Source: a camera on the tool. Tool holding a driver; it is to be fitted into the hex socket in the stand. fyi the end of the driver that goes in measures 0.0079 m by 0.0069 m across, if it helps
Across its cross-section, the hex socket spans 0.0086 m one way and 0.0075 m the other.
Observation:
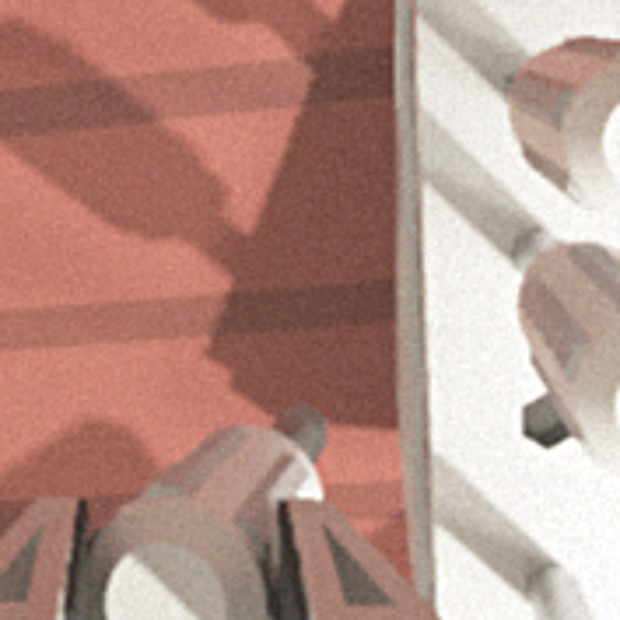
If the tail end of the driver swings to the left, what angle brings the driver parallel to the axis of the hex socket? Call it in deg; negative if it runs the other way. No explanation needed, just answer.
-5.4
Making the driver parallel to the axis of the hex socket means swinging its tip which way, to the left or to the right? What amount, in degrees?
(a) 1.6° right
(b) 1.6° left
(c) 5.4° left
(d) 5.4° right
c
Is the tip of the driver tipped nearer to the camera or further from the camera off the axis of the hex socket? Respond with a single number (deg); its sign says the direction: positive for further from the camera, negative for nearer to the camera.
7.6
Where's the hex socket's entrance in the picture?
(546, 422)
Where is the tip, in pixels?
(304, 429)
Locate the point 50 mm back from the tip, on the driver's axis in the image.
(248, 502)
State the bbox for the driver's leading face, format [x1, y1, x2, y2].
[284, 407, 324, 452]
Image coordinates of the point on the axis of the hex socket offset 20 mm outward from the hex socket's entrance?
(569, 464)
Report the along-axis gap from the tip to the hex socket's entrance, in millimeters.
1.9 mm
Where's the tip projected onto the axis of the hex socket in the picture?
(548, 425)
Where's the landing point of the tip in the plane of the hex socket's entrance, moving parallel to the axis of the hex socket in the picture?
(304, 426)
